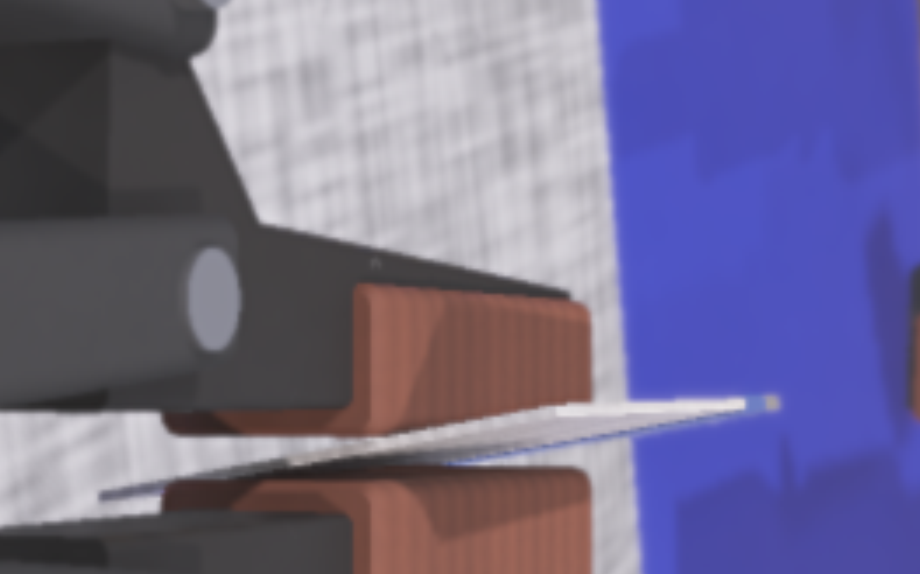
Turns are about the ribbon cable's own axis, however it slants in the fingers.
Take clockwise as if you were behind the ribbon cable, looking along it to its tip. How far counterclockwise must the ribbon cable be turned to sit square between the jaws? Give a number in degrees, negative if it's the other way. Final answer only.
-10
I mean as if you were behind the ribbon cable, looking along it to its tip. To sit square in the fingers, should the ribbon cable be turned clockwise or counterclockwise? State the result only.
clockwise
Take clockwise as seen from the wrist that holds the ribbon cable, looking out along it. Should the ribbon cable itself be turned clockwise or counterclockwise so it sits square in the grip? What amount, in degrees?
clockwise, 10°
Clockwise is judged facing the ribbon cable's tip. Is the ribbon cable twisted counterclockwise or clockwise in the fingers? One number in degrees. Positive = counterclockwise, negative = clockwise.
-10
